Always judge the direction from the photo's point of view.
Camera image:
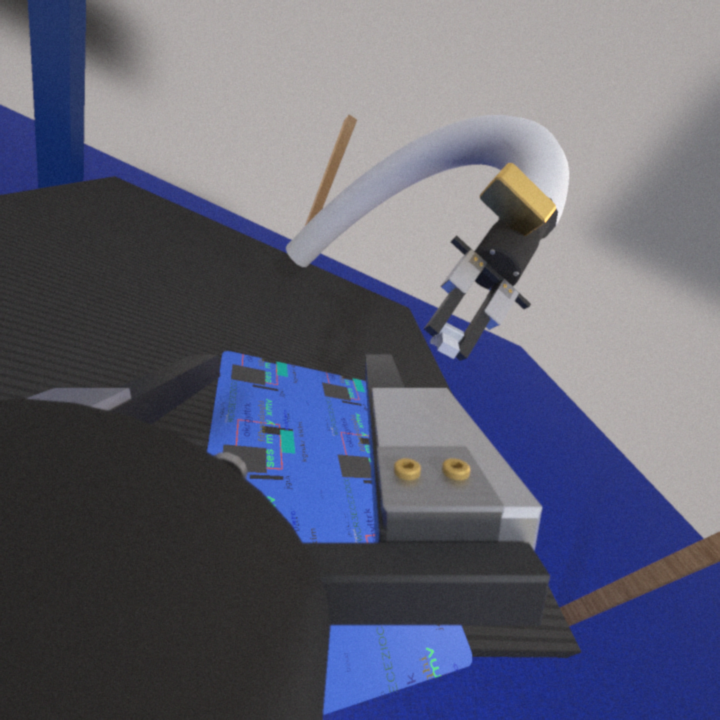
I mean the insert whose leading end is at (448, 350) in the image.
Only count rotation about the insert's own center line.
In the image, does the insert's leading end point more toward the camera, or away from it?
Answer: toward

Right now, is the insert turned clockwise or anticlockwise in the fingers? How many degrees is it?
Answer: 13.4° anticlockwise

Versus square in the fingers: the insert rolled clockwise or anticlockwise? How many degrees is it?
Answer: 13.4° anticlockwise
